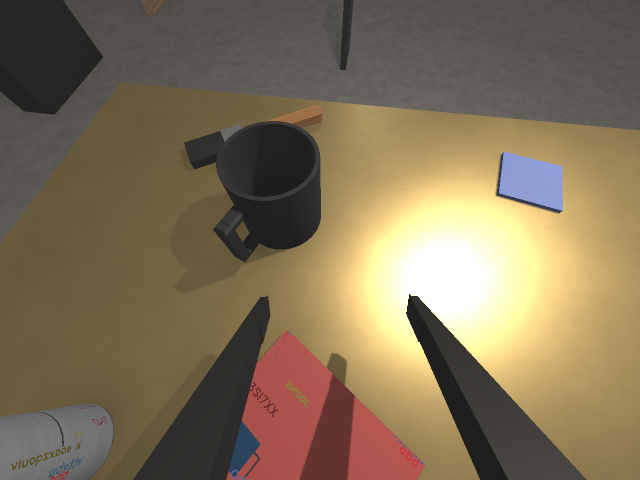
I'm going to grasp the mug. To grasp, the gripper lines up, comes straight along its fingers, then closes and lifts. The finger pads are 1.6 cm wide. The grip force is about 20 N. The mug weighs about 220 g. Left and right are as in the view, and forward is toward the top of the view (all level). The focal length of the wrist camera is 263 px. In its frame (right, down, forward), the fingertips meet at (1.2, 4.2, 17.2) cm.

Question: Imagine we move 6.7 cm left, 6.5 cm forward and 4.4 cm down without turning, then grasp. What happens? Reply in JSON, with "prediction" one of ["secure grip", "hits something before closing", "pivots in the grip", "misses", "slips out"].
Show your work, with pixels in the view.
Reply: Open fingertips: (211, 243) and (310, 242)
Their height above the table: 2.7 cm
Way in: clear.
The fingers overlap it by 2.5 cm from their tips.
Width at the pads: 1.6 cm
Once gripped, the pads press on it about 10° from head-on.
Weight: about 220 g
Center of mass: (274, 199)
That's more twist than the pads can resist.
Answer: {"prediction": "pivots in the grip"}

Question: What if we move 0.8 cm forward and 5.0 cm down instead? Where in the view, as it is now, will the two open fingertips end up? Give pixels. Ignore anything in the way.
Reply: (281, 308) and (388, 307)

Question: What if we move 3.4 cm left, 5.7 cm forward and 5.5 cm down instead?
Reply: (249, 256) and (345, 255)

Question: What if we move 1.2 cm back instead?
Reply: (267, 324) and (410, 323)

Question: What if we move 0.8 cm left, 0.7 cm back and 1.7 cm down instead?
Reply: (261, 320) and (389, 318)
